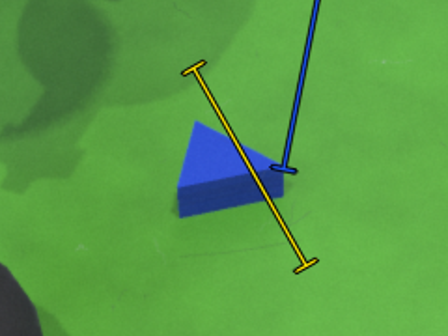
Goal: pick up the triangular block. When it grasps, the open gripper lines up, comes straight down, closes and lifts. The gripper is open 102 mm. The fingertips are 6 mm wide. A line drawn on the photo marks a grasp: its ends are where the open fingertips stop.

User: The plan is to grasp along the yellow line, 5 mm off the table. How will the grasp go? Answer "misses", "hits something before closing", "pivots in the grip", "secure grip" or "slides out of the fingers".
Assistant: secure grip
